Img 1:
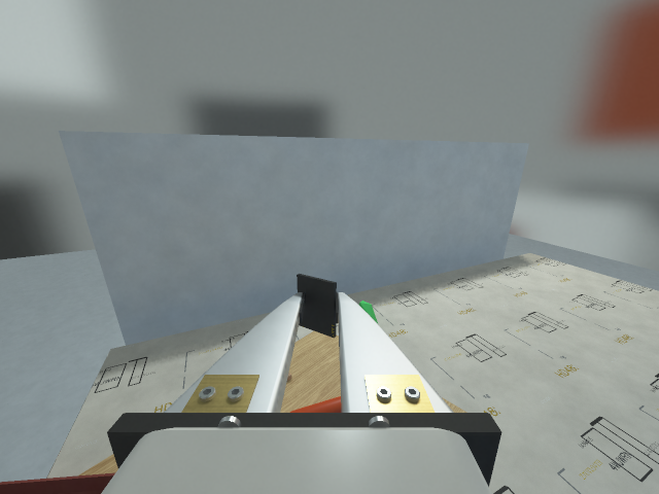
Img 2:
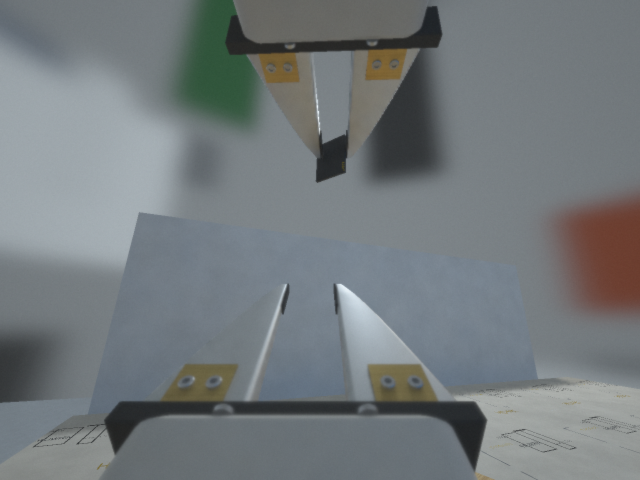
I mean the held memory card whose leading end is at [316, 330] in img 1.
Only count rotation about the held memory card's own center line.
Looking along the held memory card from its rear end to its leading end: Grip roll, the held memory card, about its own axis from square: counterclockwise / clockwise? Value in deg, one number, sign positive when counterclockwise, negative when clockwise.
-31.0
